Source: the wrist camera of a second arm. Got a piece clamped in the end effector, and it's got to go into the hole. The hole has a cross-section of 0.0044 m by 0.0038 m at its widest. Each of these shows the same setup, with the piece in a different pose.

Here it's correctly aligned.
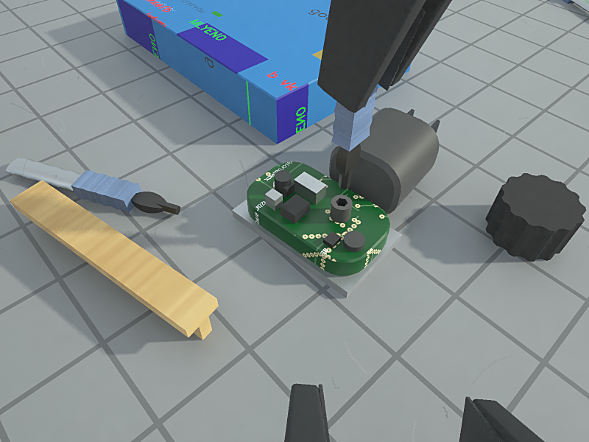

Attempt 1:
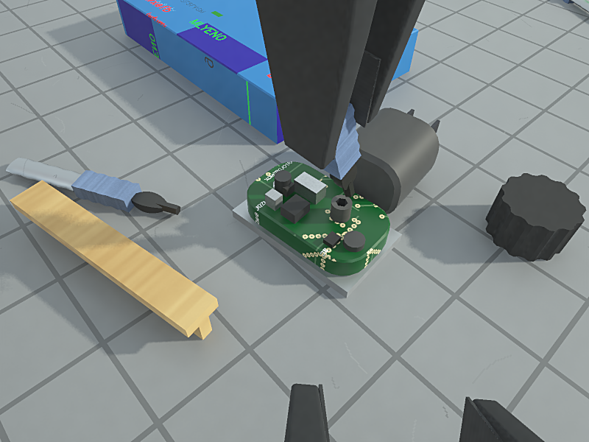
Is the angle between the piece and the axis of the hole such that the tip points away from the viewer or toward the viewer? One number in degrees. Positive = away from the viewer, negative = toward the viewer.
18.5

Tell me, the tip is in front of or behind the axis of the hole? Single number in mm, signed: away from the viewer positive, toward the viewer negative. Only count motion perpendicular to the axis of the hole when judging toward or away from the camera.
2.7
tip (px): [349, 192]
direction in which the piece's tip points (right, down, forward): [0.21, 0.41, 0.89]

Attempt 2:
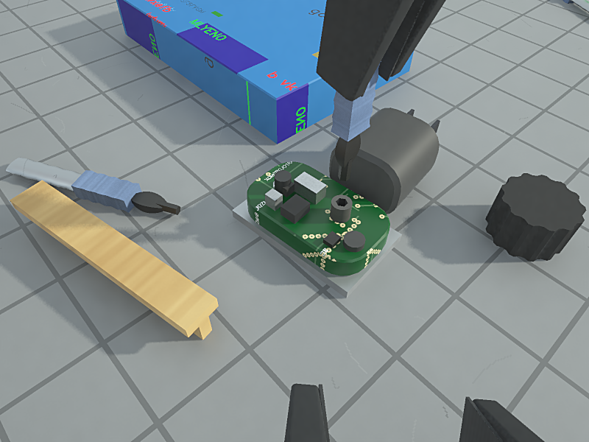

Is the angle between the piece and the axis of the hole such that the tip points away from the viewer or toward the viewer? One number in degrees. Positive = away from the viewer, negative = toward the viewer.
0.0

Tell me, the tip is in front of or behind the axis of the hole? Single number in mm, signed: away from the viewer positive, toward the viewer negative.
2.0
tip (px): [343, 177]
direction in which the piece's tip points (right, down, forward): [-0.02, 0.66, 0.75]
